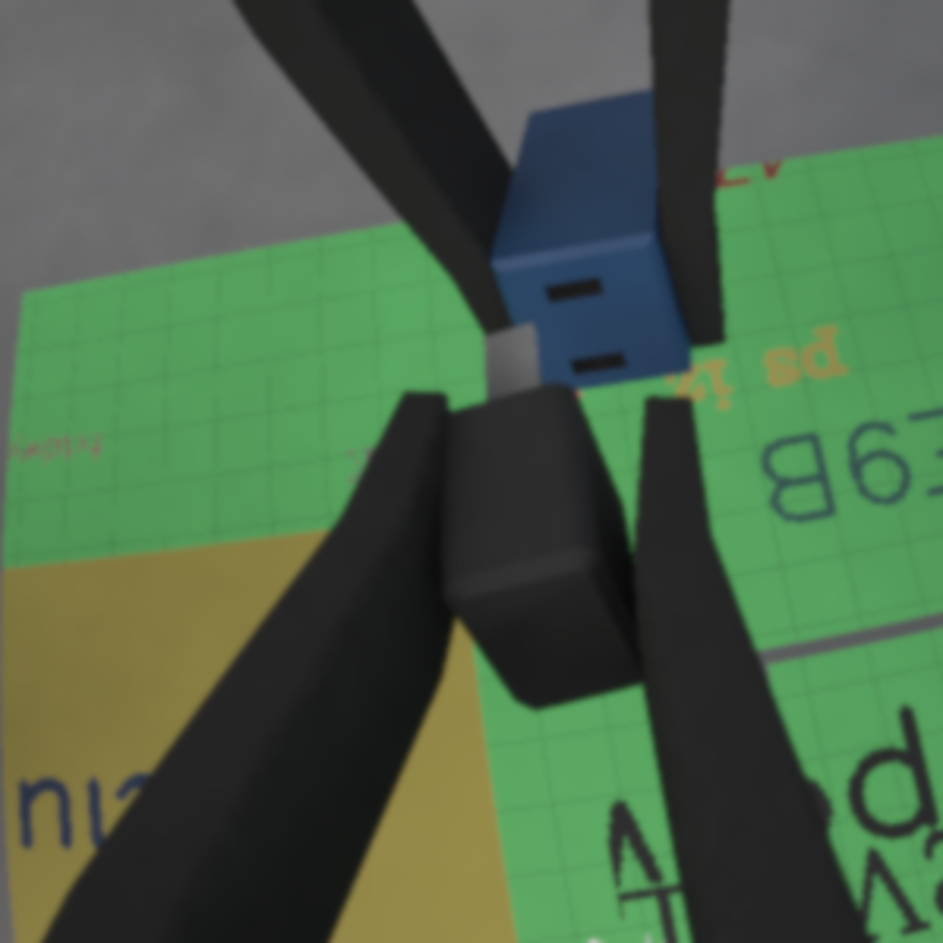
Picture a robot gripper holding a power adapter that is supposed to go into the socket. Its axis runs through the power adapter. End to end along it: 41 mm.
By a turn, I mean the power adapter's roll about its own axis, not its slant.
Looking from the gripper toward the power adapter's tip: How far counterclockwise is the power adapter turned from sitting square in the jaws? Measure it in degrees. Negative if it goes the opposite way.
13

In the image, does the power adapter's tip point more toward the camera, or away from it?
away
